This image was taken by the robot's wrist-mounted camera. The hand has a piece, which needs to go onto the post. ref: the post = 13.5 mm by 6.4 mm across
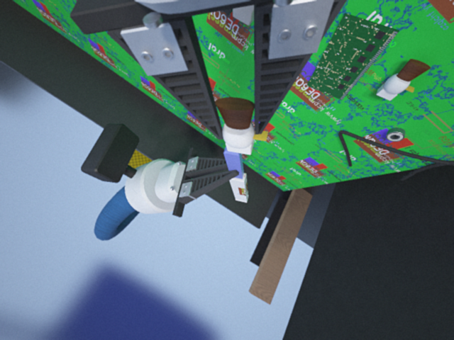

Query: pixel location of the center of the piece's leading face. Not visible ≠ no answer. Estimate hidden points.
x=240, y=146

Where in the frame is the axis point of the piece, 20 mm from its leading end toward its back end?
x=238, y=131

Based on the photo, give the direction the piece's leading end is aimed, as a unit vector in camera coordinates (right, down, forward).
[0.14, 0.42, 0.90]

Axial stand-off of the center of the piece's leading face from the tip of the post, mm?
7.3 mm

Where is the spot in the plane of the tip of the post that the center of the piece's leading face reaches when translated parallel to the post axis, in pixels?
x=241, y=151

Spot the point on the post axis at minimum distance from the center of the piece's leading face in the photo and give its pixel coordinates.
x=231, y=145

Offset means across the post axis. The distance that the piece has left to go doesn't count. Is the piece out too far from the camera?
No

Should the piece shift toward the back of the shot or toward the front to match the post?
Toward the back

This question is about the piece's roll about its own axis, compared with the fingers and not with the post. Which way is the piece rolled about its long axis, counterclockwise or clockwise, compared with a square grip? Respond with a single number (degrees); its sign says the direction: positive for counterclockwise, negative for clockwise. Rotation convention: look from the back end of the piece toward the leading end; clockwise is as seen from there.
-15.9

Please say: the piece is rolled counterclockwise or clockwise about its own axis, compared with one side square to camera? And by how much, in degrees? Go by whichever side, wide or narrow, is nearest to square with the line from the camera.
20.8° clockwise

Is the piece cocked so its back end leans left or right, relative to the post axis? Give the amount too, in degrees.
0.7° left
